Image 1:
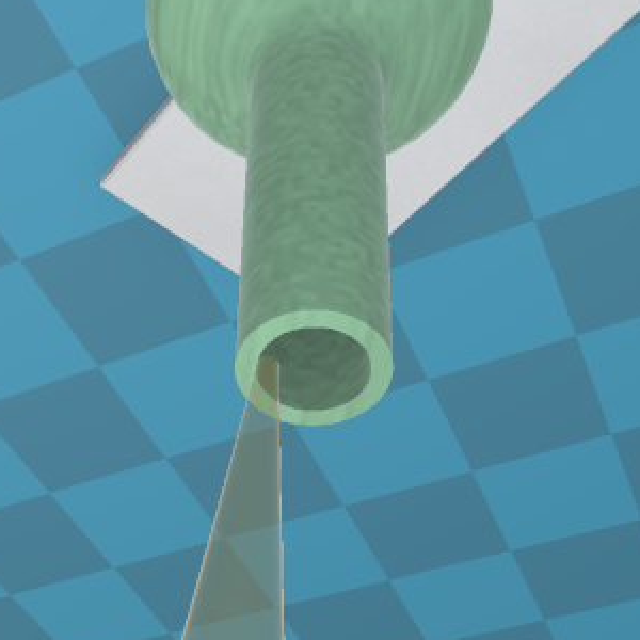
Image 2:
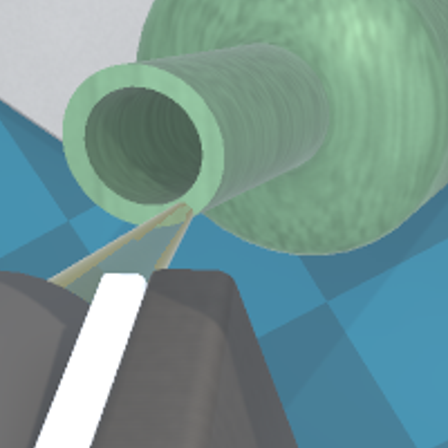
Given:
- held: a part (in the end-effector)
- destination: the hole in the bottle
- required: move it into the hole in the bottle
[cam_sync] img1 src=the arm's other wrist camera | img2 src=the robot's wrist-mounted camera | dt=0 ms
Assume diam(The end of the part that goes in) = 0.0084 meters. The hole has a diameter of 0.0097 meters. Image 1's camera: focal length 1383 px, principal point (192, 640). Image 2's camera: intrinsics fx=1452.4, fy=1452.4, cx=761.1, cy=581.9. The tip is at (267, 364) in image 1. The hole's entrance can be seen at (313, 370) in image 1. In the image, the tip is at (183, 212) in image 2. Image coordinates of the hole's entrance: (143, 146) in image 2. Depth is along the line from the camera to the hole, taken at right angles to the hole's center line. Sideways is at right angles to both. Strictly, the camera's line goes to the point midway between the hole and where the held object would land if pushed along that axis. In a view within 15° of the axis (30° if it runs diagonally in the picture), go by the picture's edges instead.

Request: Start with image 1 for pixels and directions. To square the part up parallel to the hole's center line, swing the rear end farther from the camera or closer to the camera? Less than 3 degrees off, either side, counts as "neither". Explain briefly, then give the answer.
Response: If it were straight, the part would be seen about 44° from end-on
It's seen about 38° from end-on
Its rear end leans 44 - 38 = 6° closer to the camera, so its tip points farther from the camera
=> farther
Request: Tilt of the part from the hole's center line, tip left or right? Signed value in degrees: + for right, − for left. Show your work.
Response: Tip at (267, 364)
20 mm back along its center line: (246, 539)
If it were straight, that would be at (260, 560)
The difference has a component of 14.2 px left
At about 14.03 px/mm, that's 14.2 / 14.03 = 1.0 mm
Its rear end leans asin(1.0 / 20) = 3° that way, so its tip points right
=> +3
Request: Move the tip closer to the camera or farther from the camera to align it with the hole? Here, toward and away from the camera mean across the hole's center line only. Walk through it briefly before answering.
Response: Image 1: tip at (267, 364), hole at (313, 370)
Image 2: tip at (183, 212), hole at (143, 146)
Let g be the gap along the axis, d the offset away from image 1's camera, and s the offset to the right in image 1
s ≈ -3.8 mm
In image 1 it looks -0.5 mm out along the axis: 0.7 g + 0.72 d + 0.02 s = -0.5
In image 2 it looks 5.7 mm across the axis (down is positive): -0.97 d - 0.24 s = 5.7
Solving: g = 4.5 mm, d = -4.9 mm
=> farther
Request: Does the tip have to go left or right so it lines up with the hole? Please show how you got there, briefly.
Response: Tip at (267, 364), hole at (313, 370)
Gap along the axis ≈ 4.5 mm
Pushed straight in, it lands at (269, 325)
Its miss has a component of 45.5 px left
Scale that way ≈ 12.03 px/mm
Offset = 45.5 / 12.03 = 3.8 mm
=> right
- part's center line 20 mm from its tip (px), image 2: (115, 284)
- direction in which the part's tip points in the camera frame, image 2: [-0.10, -0.48, 0.87]
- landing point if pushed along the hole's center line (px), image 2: (199, 204)
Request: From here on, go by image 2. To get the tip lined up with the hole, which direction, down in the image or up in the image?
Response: up
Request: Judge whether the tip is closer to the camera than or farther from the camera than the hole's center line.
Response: closer
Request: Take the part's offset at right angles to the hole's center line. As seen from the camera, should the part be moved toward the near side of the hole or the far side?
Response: far
